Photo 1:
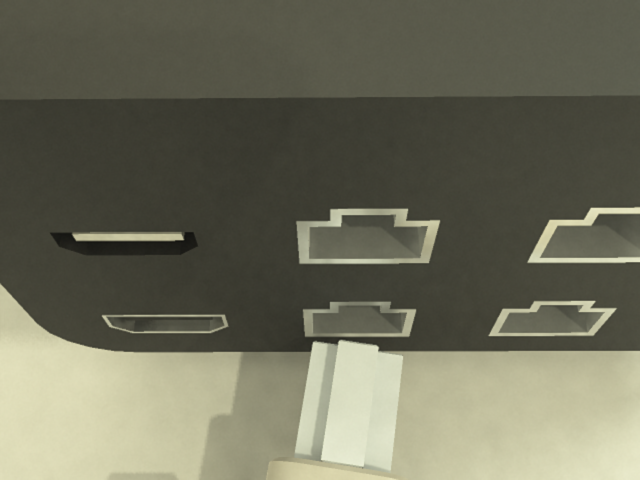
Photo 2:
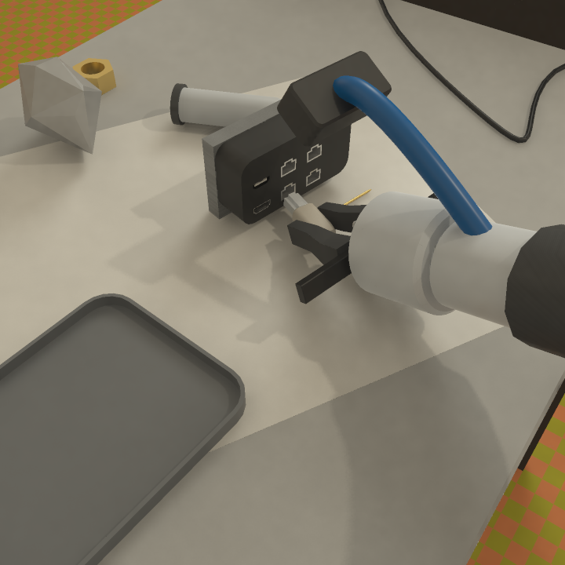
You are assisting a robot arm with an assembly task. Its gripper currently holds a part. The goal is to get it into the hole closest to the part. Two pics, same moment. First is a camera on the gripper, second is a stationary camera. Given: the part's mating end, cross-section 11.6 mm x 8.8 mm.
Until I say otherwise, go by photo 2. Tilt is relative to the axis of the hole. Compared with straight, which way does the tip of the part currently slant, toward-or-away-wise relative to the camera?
Away from the camera
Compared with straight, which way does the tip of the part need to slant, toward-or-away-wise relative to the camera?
Toward the camera
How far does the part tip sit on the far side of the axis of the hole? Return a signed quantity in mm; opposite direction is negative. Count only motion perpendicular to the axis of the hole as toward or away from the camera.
3.4
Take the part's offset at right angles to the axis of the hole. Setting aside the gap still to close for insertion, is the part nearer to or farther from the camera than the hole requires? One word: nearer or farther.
farther
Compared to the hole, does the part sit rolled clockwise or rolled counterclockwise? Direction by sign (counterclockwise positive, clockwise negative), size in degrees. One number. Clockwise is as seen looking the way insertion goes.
-1
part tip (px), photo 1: [357, 354]
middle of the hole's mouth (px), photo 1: [358, 323]
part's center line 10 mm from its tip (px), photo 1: [346, 430]
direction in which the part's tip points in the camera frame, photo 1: [0.15, -0.89, 0.42]
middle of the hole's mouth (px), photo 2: [288, 192]
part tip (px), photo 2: [290, 198]
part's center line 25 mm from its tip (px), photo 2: [310, 220]
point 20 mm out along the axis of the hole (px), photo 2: [307, 206]
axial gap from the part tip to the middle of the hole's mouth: 2.6 mm
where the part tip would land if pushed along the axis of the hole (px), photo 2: [288, 196]
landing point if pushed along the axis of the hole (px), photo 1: [356, 336]
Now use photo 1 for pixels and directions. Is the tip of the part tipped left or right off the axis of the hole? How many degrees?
right, 9°
